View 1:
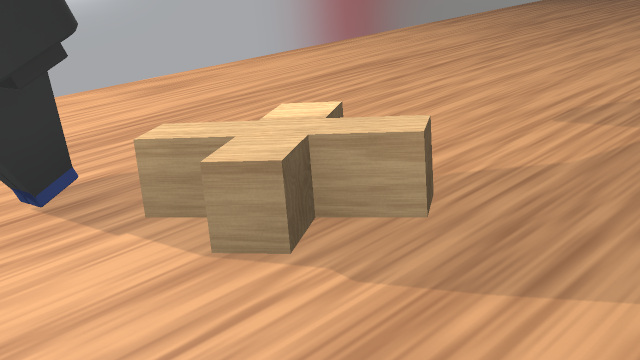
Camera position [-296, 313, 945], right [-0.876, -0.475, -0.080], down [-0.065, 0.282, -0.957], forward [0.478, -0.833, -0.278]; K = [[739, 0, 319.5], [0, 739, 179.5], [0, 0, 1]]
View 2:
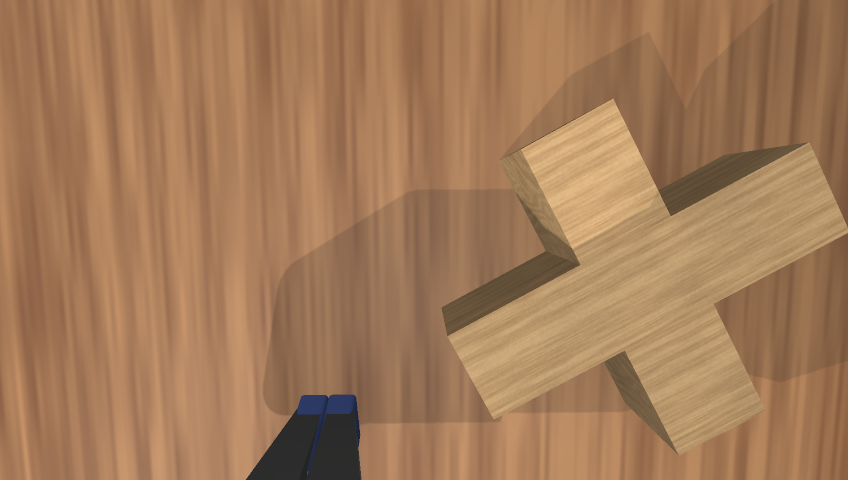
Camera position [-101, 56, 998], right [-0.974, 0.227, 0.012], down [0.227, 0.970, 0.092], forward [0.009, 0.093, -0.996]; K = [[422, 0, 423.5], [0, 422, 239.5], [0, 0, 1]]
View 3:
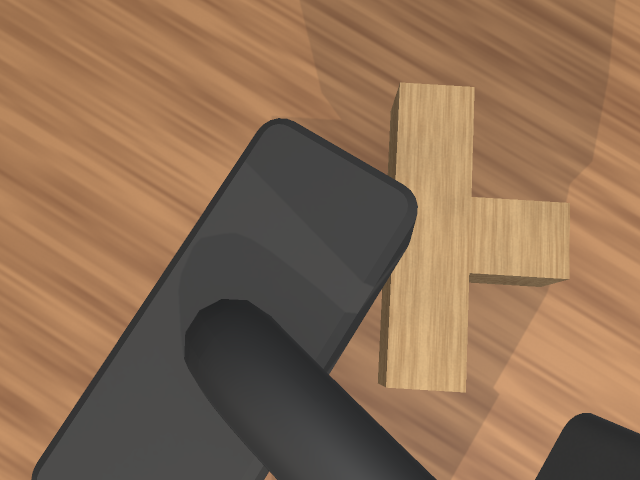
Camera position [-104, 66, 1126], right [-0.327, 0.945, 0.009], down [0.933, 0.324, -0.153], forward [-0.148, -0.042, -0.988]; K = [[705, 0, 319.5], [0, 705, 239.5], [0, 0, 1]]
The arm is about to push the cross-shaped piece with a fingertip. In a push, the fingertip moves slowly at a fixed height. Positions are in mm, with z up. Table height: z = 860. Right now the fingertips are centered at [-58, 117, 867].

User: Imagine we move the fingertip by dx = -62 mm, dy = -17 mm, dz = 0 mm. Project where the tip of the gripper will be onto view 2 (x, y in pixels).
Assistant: [508, 321]

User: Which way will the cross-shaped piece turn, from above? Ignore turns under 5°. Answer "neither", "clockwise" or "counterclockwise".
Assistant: neither

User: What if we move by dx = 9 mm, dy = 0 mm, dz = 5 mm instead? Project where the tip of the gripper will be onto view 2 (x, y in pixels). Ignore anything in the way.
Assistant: [301, 429]

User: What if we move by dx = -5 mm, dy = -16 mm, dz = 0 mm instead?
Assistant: [334, 366]
